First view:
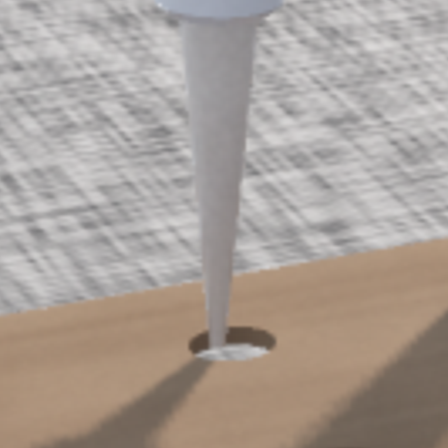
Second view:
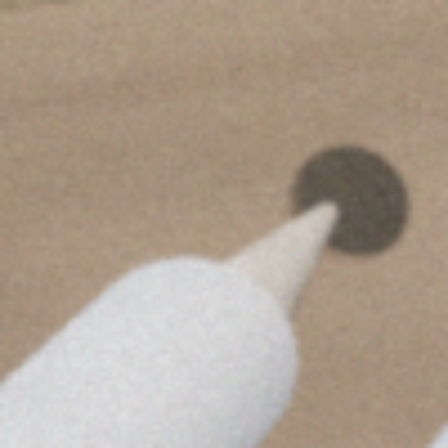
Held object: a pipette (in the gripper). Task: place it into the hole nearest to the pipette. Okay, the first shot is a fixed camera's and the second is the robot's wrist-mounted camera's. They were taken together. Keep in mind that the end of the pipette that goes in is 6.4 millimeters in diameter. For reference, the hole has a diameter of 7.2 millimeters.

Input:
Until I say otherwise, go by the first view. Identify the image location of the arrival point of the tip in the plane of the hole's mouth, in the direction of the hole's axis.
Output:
(217, 347)
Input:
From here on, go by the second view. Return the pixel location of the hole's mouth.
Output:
(349, 204)
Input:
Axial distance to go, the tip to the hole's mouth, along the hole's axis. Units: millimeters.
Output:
0.2 mm
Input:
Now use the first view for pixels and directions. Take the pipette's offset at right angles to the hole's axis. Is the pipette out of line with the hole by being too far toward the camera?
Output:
Yes
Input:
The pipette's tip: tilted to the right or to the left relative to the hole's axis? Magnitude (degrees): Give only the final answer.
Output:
3.5° left
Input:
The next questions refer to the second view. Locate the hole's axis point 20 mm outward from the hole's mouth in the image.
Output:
(241, 295)
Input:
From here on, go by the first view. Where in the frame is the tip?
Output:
(217, 345)
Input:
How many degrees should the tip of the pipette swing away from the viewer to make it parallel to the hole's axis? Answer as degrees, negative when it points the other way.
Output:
0.5
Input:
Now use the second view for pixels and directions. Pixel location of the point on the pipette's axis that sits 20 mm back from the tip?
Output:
(240, 306)
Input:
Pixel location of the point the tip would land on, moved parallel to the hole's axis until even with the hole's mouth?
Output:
(328, 212)
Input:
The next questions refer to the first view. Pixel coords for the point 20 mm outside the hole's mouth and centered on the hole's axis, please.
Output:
(218, 111)
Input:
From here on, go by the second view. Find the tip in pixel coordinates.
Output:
(327, 213)
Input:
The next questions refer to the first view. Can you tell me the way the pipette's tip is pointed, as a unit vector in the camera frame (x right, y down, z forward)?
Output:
[-0.03, 0.90, 0.44]
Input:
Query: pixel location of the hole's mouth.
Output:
(232, 343)
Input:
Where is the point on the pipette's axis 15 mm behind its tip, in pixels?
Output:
(218, 171)
